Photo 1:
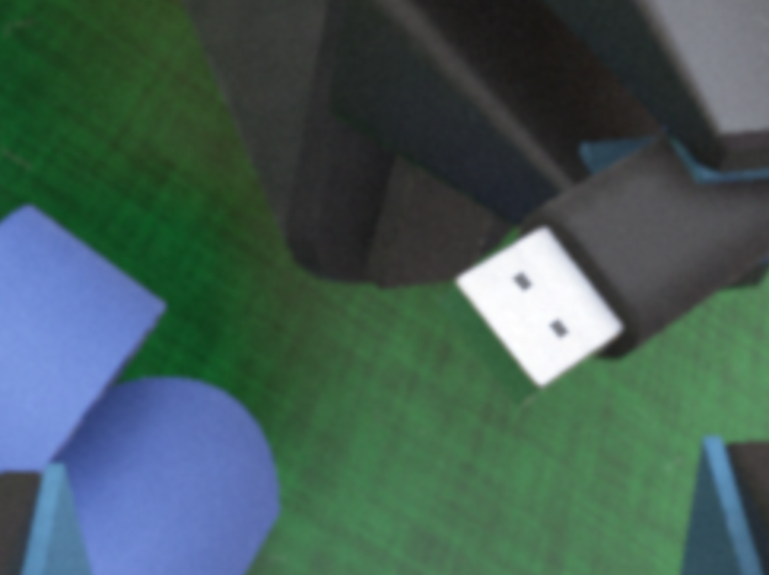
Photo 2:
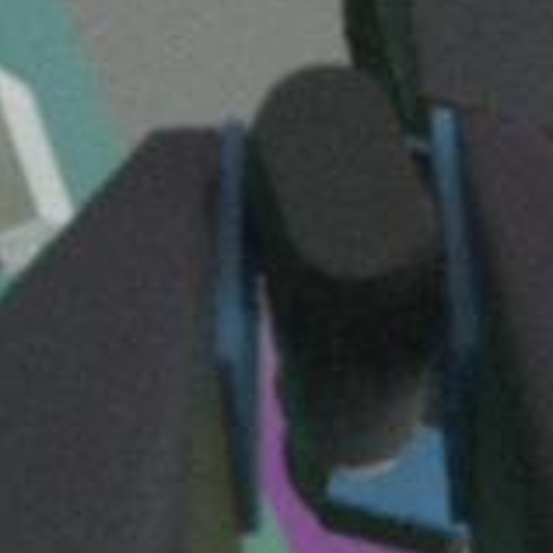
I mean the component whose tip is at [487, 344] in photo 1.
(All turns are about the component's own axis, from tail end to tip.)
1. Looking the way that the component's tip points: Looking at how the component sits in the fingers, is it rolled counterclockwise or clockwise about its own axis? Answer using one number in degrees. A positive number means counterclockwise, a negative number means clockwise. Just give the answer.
16

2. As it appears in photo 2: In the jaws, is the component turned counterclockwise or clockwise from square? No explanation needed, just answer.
counterclockwise

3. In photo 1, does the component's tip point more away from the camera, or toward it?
toward

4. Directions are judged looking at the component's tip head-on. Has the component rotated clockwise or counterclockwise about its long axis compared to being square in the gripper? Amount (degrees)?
16° clockwise
